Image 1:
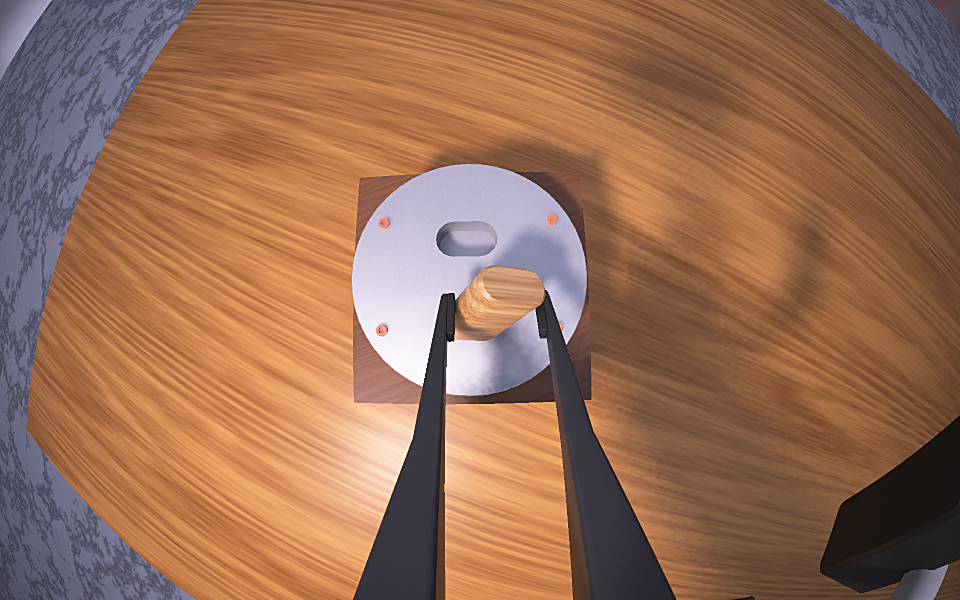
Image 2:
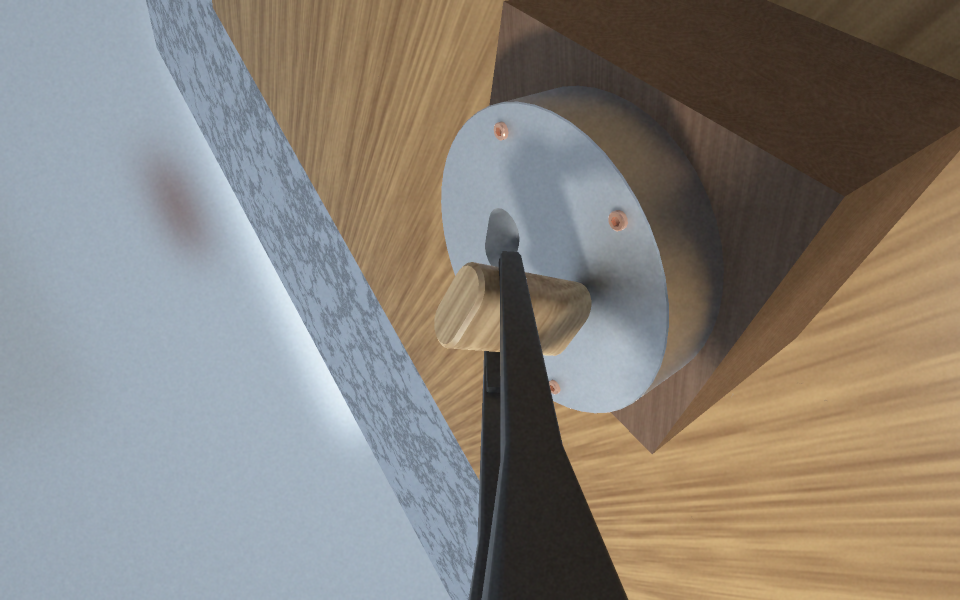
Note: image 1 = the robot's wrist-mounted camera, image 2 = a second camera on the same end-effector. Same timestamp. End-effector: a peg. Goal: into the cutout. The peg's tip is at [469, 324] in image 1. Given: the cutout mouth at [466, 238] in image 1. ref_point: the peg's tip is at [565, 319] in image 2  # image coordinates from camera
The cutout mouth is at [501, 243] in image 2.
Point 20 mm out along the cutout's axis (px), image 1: [464, 224]
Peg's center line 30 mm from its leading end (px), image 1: [502, 296]
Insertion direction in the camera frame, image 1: [0.01, 0.12, 0.99]
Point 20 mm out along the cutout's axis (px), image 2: [452, 264]
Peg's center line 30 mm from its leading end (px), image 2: [484, 309]
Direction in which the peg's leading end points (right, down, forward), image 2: [0.80, 0.10, 0.59]
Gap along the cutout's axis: 5.2 mm
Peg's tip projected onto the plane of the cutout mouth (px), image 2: [578, 312]
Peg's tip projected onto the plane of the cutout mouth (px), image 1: [469, 325]
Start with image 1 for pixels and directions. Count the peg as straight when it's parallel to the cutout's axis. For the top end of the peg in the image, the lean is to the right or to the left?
right
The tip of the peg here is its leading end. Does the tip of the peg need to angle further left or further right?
Further right
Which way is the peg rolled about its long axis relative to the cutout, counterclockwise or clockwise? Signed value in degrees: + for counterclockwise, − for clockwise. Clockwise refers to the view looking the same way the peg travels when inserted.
1
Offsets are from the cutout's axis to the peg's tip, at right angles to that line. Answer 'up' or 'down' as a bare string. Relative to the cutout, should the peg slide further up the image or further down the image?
up
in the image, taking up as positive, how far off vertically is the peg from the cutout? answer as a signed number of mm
-37.0 mm
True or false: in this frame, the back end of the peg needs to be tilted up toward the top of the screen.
False
